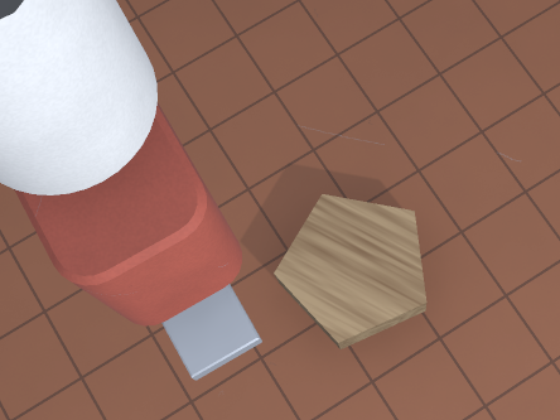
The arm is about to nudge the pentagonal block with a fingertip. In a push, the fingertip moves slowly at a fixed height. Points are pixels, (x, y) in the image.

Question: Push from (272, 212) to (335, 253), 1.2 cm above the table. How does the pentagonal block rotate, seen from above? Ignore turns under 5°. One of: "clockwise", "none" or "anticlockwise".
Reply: none
